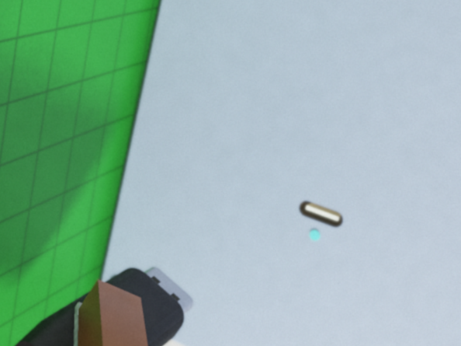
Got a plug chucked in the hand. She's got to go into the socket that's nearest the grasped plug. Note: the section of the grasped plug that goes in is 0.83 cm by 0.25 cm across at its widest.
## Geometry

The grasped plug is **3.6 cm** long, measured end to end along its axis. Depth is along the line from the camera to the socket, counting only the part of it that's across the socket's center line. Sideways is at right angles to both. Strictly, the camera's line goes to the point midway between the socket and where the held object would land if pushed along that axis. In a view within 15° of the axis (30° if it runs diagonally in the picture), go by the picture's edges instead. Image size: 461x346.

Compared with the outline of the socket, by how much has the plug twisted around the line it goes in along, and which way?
Clockwise, 21°.
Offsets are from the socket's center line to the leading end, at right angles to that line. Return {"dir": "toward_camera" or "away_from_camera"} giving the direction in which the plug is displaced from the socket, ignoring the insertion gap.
{"dir": "away_from_camera"}
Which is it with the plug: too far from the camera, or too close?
Too far from the camera, 1.5 mm.
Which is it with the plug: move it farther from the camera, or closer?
Move it closer to the camera, 1.5 mm.
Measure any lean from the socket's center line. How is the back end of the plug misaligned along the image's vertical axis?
Tilted down
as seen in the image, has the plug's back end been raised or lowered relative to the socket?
it's been lowered.
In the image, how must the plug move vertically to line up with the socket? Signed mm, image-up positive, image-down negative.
-2.5 mm
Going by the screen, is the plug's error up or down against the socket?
The error is up on the screen.
